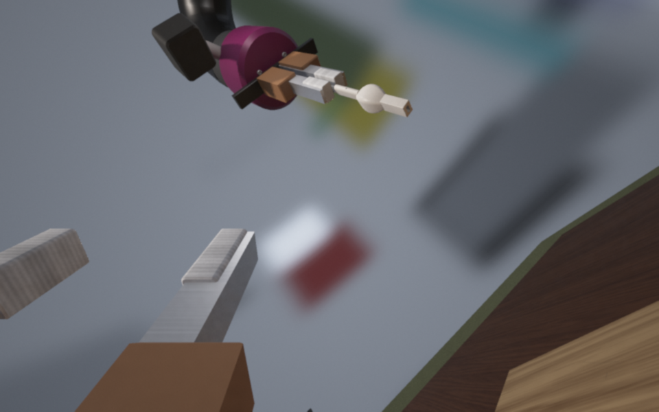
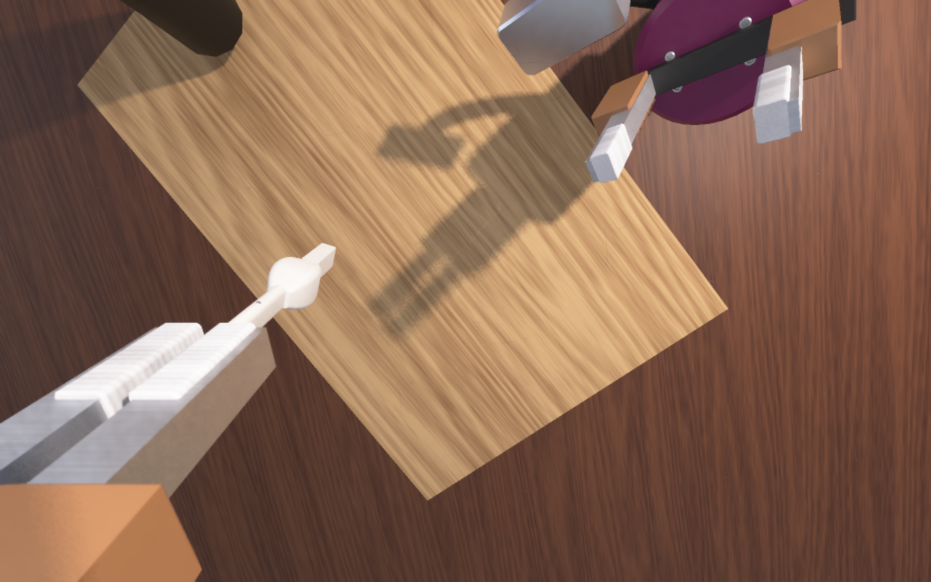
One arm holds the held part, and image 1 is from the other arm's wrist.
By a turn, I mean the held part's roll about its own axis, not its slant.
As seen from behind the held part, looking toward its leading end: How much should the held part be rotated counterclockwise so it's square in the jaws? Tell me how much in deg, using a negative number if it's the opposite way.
19
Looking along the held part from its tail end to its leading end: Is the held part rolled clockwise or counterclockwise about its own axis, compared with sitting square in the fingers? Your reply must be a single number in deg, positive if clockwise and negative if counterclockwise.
19
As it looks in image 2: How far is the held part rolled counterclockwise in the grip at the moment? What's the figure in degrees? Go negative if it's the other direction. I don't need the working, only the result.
-19
